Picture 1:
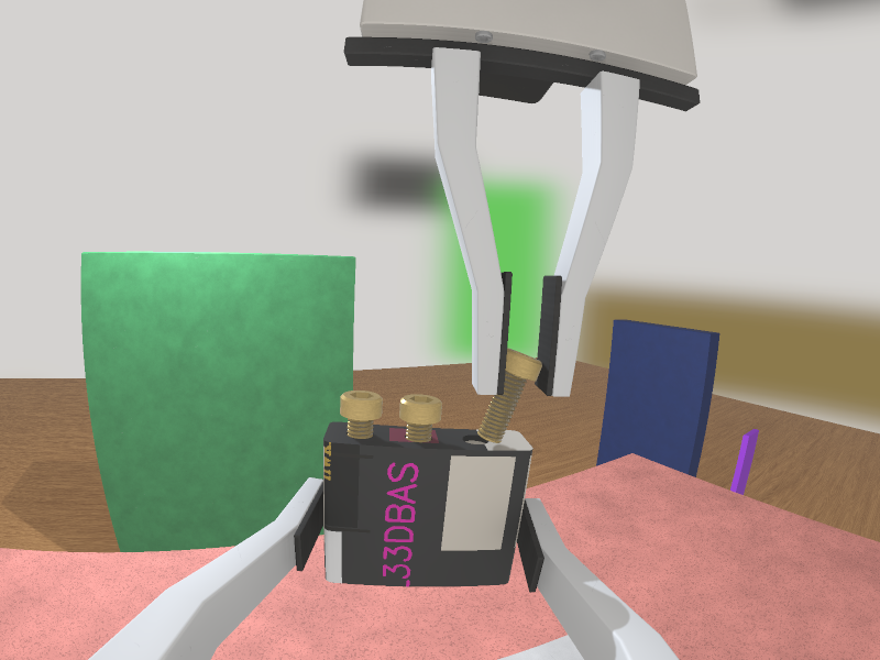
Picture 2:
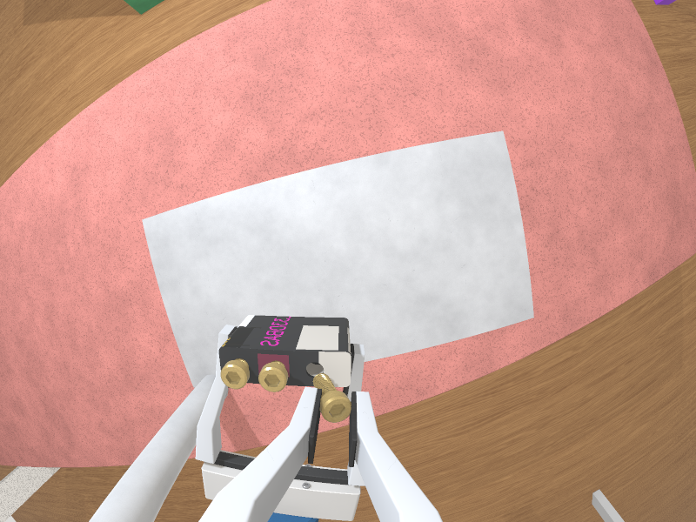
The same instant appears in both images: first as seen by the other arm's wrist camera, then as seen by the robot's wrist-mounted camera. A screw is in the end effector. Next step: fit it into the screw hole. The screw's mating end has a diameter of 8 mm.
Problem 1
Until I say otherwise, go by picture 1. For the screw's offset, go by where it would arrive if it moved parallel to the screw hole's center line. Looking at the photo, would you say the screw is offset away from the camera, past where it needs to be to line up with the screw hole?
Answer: No
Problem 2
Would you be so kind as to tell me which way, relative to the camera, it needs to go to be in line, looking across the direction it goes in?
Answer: Away from the camera
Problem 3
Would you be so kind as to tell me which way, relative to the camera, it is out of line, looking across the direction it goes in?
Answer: Toward the camera
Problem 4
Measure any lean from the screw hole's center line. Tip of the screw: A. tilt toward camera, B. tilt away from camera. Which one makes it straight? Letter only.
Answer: B
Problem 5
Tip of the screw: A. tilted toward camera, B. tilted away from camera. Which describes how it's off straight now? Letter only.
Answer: A
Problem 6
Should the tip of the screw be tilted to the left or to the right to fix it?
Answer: The tip should be tilted to the right.
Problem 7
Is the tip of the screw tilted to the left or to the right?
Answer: The tip is tilted to the left.
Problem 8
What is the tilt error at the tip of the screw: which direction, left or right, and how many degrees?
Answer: Left, 16°
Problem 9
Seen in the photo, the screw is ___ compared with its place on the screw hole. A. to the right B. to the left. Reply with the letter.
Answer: A
